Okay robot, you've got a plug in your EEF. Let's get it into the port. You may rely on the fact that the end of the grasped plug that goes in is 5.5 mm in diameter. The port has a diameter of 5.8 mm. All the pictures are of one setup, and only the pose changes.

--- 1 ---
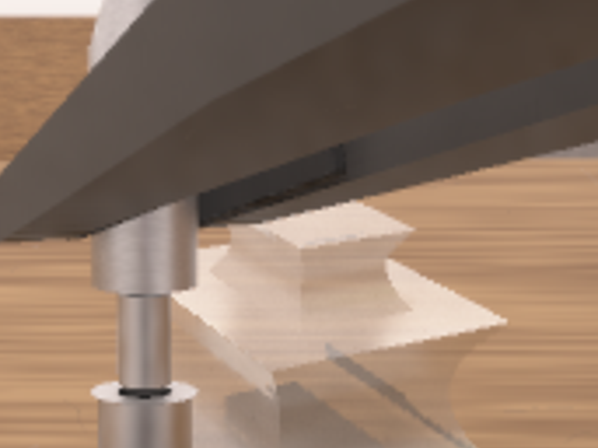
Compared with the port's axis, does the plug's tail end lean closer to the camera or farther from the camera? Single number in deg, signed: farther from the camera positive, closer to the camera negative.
0
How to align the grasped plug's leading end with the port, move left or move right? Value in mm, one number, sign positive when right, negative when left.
0

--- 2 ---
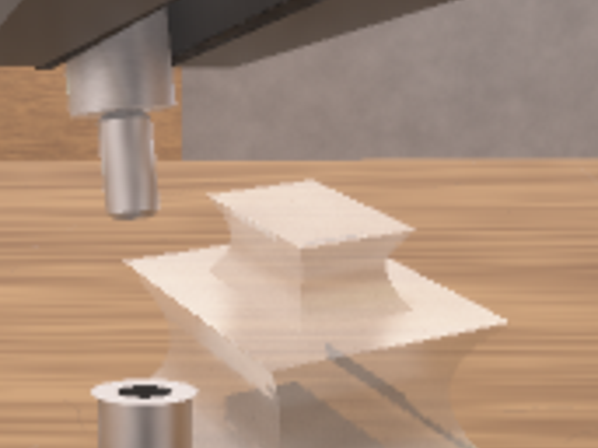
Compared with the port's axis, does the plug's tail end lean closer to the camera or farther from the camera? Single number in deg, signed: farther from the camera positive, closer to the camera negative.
+5
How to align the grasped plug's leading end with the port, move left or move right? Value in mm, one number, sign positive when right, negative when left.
+1

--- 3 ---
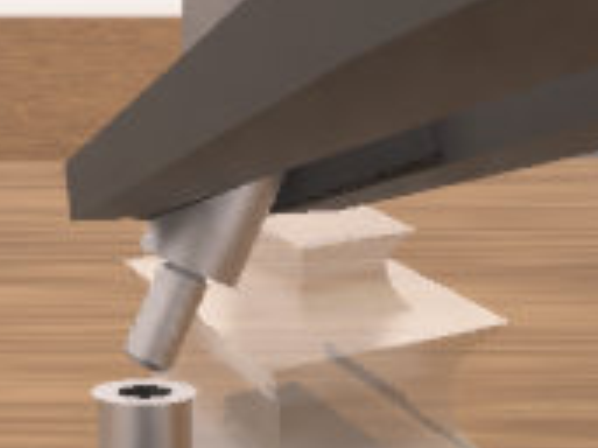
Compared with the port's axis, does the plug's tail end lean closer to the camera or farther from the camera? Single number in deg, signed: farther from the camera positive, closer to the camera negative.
+6
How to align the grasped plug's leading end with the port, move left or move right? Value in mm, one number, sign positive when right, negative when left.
0

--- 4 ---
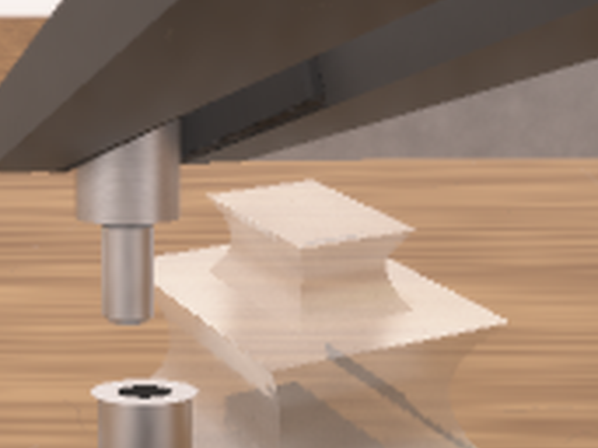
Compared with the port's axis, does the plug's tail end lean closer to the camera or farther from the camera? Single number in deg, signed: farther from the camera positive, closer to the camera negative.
0
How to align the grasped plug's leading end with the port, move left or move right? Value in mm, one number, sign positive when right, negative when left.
+2

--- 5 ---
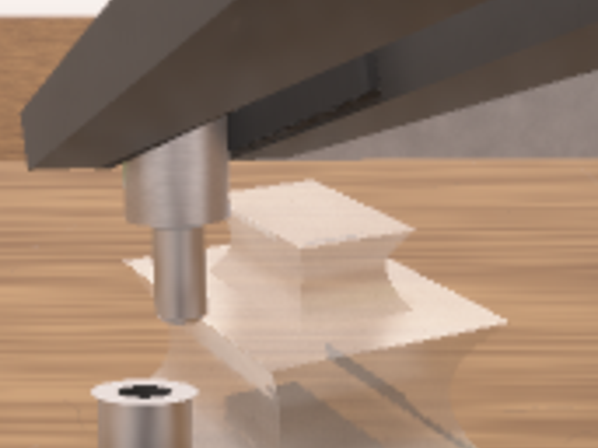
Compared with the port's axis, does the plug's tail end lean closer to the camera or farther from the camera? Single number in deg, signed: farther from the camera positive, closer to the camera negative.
-5
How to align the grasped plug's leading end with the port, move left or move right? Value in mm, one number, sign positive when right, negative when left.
-4

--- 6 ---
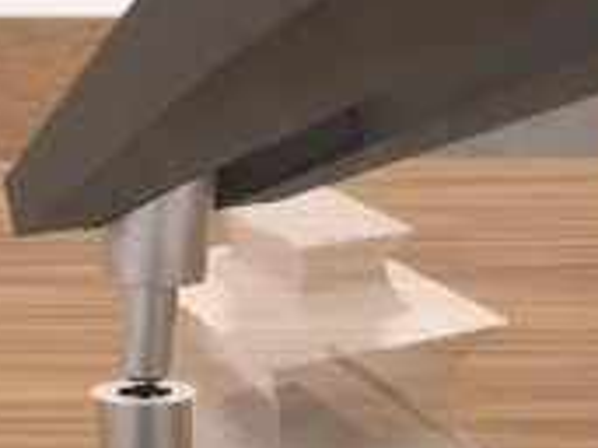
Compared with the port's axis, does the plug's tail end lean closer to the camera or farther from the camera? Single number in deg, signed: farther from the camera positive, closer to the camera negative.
-3
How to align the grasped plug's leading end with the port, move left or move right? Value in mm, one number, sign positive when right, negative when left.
0
